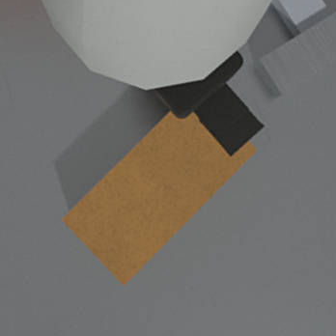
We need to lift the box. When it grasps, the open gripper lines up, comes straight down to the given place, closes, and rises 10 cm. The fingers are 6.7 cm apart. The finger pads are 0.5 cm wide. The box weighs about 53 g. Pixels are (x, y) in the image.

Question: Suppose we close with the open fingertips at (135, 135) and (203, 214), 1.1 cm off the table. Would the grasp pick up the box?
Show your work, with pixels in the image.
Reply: Way in: clear.
The fingers overlap it by 2.3 cm from their tips.
Width at the pads: 5.4 cm
Once gripped, the pads press on it head-on.
Weight: about 53 g
Center of mass: (160, 182), 0.8 cm horizontally from the middle of where it's gripped
The pads can hold that.
Answer: Yes
